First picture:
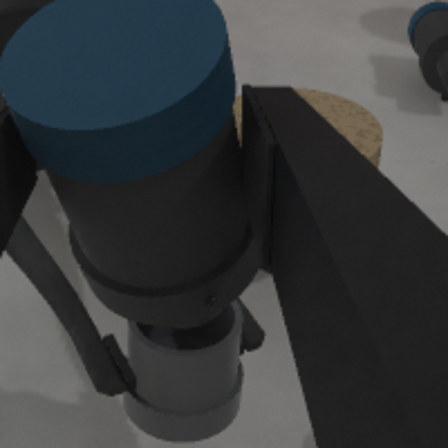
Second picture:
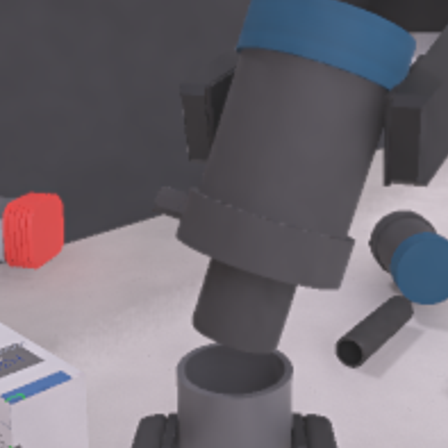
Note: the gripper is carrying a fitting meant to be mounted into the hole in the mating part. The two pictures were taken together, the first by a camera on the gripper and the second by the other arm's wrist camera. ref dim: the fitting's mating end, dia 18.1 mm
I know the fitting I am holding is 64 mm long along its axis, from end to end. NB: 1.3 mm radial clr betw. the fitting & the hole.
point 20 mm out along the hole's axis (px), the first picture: [187, 239]
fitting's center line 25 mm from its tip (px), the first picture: [163, 216]
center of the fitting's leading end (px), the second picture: [233, 335]
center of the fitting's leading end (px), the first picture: [187, 290]
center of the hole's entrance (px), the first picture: [185, 315]
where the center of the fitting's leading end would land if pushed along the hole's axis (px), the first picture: [186, 315]
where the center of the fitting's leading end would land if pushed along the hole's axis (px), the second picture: [233, 366]
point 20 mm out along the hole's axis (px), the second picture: [234, 275]
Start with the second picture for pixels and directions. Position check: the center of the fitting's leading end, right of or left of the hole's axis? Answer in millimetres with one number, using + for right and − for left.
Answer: 0
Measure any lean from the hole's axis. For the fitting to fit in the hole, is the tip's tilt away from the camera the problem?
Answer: No
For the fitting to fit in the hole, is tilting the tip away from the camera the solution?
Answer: Yes
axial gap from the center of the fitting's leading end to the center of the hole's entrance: 7 mm
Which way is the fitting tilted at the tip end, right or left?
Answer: Left
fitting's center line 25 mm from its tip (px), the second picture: [271, 217]
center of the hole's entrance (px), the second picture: [234, 367]
